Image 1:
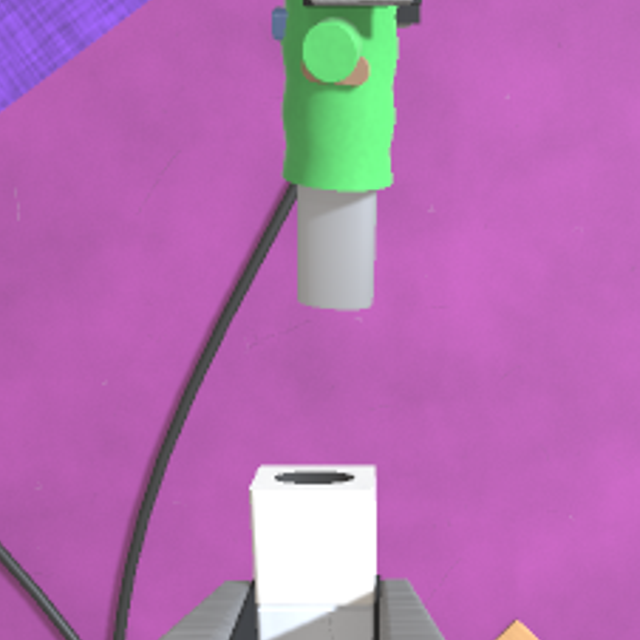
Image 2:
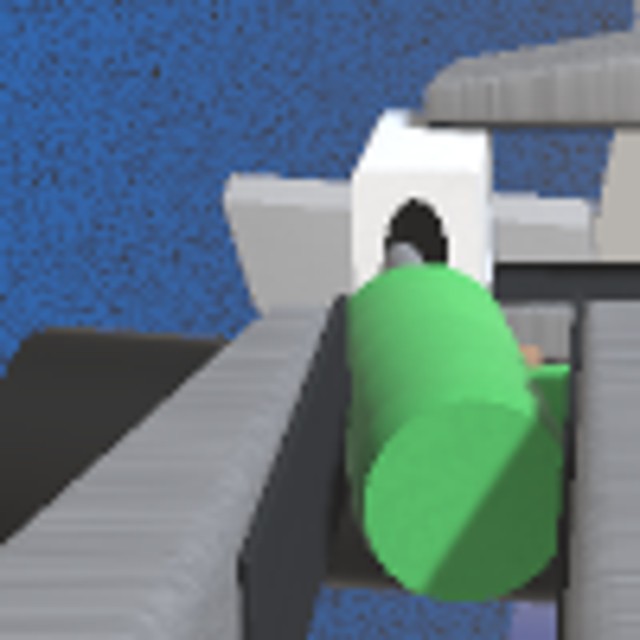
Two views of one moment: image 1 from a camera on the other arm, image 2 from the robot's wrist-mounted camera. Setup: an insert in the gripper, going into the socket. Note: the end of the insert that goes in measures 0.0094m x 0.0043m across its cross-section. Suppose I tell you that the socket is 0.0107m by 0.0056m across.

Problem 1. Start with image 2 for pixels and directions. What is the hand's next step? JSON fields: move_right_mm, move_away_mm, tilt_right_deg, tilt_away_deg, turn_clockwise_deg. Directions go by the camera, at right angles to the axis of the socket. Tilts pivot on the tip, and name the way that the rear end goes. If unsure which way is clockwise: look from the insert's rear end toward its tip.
{"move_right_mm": -0.1, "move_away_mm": 3.6, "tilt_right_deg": -9, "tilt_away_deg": 6, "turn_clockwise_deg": 0}
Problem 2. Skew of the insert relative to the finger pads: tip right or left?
left
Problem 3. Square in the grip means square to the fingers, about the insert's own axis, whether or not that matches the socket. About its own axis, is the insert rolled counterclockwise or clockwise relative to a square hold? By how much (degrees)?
0°
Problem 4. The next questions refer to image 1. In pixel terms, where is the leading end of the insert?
(335, 303)
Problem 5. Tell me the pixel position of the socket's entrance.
(314, 477)
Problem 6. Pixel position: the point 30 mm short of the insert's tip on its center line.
(340, 38)
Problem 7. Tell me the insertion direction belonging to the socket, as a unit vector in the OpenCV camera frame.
[-0.02, 0.94, 0.34]
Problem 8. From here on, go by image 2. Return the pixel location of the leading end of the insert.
(403, 301)
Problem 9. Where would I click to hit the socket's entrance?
(416, 258)
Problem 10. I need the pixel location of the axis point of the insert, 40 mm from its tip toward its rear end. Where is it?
(457, 465)
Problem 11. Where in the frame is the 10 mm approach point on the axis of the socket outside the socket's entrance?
(405, 292)
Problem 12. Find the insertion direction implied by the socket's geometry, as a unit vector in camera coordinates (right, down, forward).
[-0.06, -0.22, 0.97]
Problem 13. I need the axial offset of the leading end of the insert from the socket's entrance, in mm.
23.2 mm
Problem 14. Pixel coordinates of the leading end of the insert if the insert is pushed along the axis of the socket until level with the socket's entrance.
(429, 221)
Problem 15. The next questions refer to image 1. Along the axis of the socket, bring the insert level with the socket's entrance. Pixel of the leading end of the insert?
(339, 480)
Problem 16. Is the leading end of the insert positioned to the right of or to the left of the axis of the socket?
right
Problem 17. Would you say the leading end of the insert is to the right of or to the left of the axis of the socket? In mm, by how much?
right, 3.2 mm
